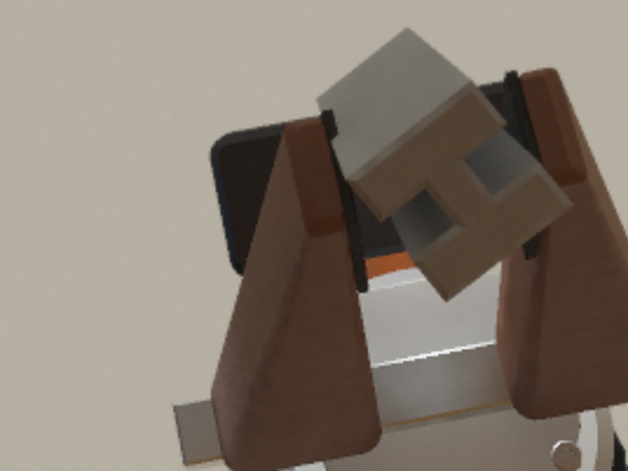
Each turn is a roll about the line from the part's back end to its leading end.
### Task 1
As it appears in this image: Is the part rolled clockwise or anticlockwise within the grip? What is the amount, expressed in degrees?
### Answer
26° anticlockwise
